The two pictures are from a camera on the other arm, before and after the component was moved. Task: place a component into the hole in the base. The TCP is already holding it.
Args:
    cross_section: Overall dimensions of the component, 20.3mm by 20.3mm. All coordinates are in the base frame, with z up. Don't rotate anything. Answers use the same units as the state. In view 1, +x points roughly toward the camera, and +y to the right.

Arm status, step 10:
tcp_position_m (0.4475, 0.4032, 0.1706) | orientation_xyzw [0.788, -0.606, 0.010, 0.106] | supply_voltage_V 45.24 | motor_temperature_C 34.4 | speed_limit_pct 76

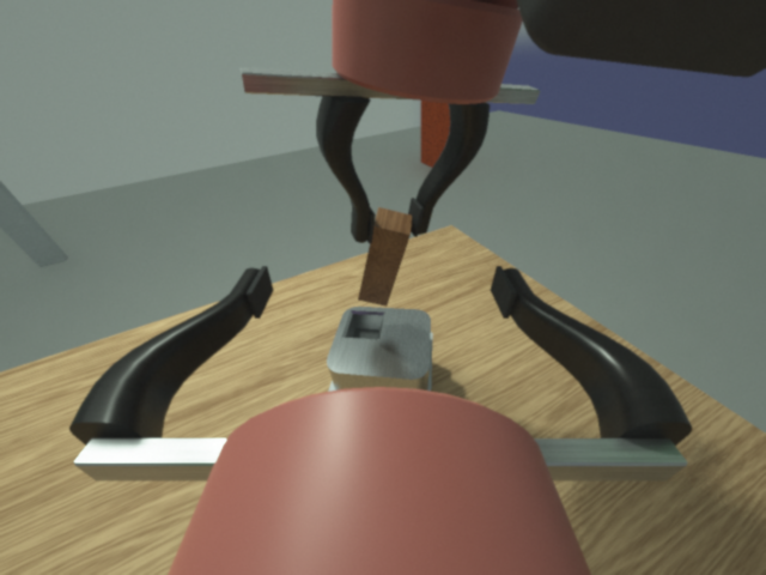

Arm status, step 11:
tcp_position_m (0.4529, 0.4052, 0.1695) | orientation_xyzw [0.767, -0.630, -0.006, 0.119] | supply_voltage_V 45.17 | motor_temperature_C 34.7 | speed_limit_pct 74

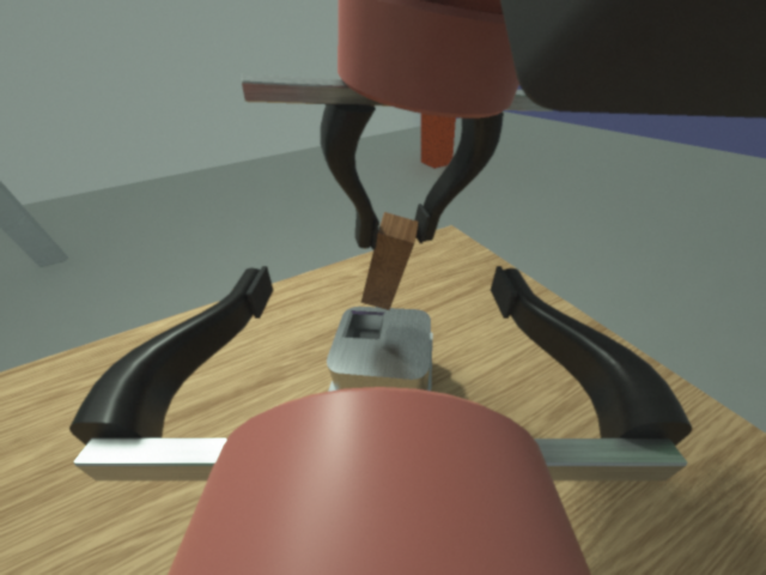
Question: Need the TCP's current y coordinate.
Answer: 0.4052
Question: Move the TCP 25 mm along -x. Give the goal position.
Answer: (0.4279, 0.4052, 0.1695)
